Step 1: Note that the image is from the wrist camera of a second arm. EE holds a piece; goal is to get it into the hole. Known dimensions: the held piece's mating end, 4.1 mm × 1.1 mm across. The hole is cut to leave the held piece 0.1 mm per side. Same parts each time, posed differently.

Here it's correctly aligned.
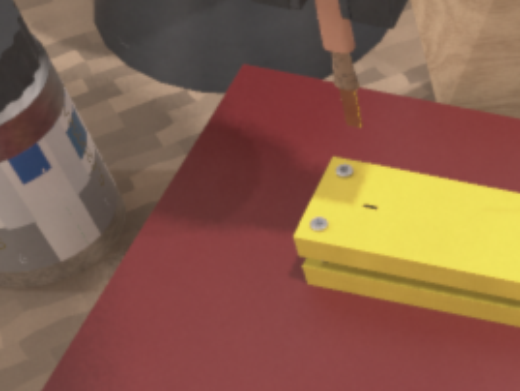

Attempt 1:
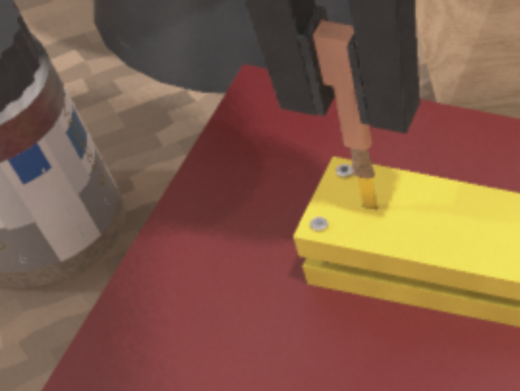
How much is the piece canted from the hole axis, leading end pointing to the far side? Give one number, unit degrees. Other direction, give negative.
0.0
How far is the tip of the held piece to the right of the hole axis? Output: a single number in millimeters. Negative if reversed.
0.0
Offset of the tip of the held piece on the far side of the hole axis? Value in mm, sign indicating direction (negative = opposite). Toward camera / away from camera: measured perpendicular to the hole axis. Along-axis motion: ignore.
0.0
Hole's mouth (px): [370, 206]

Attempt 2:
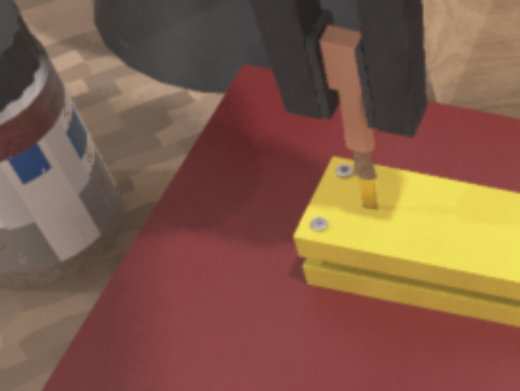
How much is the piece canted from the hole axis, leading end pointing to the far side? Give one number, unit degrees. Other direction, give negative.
2.3
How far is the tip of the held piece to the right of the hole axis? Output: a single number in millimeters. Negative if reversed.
0.1
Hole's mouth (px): [370, 206]

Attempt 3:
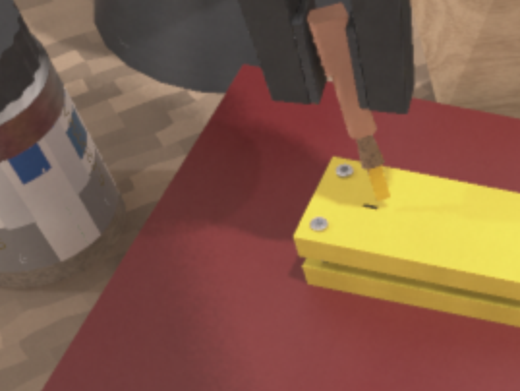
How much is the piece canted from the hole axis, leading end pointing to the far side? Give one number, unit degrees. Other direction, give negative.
-3.1
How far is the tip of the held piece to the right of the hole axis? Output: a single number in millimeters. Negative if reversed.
4.0
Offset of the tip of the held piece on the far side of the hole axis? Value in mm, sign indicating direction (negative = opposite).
-1.4
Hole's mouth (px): [370, 206]

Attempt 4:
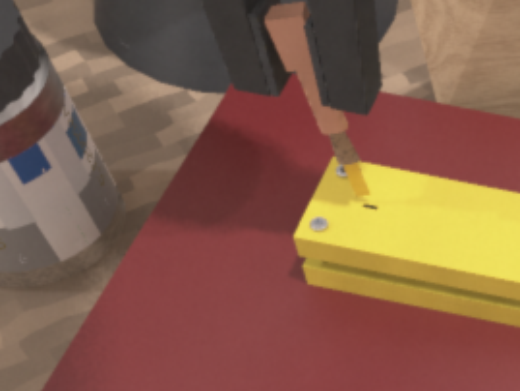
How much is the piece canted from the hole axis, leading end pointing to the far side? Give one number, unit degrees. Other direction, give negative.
-4.5
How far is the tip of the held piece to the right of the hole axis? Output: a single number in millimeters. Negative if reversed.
-1.3
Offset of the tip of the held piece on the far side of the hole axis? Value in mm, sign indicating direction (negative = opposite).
2.1
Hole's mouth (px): [370, 206]

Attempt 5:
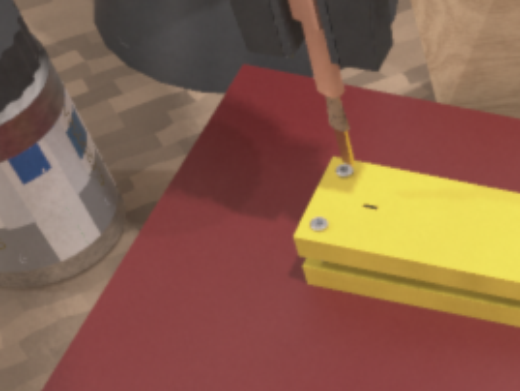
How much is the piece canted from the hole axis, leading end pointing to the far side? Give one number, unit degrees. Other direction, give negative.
-3.6
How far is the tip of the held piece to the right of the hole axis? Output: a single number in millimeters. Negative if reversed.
-3.5
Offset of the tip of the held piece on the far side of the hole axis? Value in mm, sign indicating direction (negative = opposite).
5.9
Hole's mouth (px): [370, 206]

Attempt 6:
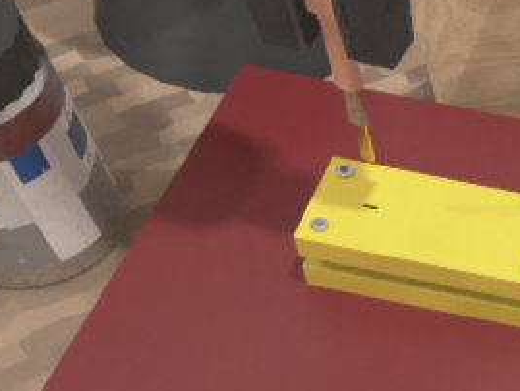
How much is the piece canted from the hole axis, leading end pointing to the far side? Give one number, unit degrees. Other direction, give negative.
-2.0
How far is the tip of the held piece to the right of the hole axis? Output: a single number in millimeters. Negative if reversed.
1.9
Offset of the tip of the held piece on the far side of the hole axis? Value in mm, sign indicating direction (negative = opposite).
-0.8
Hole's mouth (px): [370, 206]

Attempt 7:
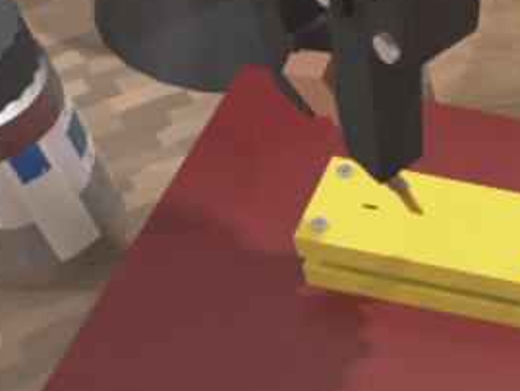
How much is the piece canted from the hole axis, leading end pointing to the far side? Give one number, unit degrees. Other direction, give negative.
9.5
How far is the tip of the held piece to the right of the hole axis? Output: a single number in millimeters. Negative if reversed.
12.1
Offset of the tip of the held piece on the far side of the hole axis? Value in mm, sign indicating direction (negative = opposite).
-24.5
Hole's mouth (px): [370, 206]
